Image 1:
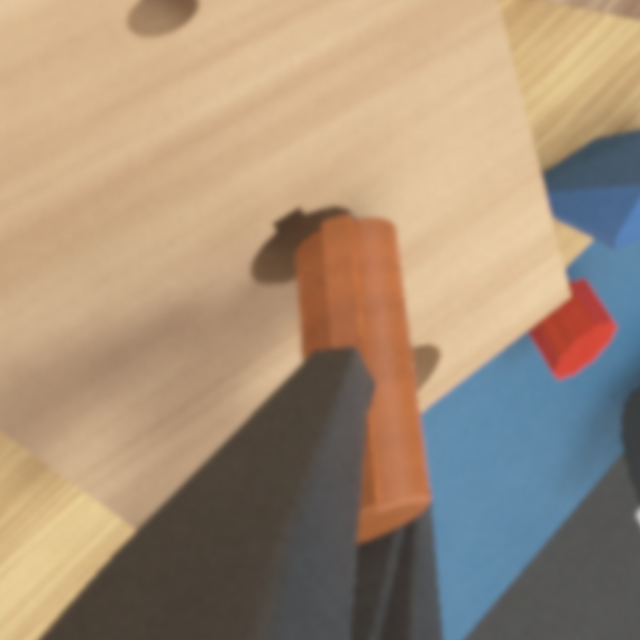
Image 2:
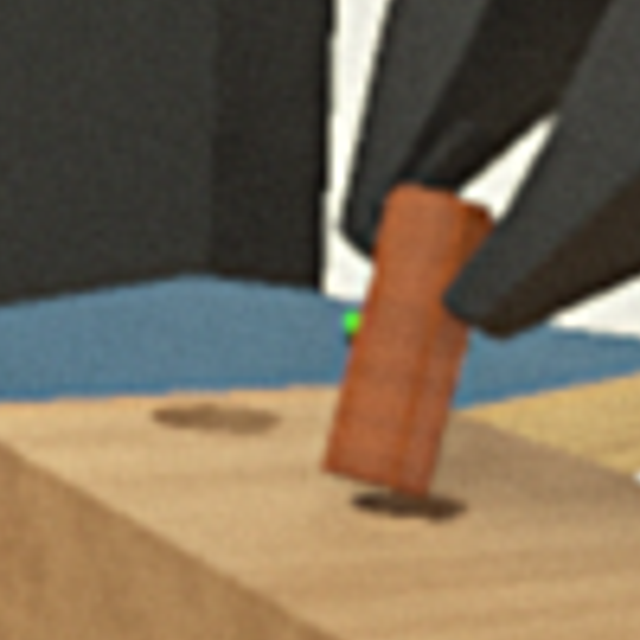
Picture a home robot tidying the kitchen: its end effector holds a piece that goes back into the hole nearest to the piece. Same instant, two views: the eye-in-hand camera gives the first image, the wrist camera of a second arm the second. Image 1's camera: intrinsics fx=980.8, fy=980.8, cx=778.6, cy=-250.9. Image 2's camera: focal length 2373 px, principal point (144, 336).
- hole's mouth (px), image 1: (304, 246)
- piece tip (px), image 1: (346, 239)
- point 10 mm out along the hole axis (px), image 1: (335, 314)
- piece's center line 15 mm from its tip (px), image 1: (359, 373)
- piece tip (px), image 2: (373, 484)
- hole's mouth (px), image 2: (409, 504)
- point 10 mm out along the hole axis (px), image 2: (414, 407)
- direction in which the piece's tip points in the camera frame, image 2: [-0.26, 0.96, -0.09]
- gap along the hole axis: 2.4 mm
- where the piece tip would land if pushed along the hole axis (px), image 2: (372, 507)
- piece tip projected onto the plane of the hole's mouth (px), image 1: (339, 224)
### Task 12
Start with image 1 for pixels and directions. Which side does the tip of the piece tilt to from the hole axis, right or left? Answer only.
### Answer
right
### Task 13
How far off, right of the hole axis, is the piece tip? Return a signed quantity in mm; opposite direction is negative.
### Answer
4.2
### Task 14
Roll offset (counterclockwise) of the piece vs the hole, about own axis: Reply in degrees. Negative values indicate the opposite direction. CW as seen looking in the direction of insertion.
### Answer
-2
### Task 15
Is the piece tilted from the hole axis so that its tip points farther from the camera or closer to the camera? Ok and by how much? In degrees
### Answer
8 degrees closer
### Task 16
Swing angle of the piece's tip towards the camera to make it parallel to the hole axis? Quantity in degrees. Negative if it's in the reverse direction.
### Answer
-8
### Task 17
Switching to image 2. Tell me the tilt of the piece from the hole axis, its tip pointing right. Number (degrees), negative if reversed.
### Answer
-12
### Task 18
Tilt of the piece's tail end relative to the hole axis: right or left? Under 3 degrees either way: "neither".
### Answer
right
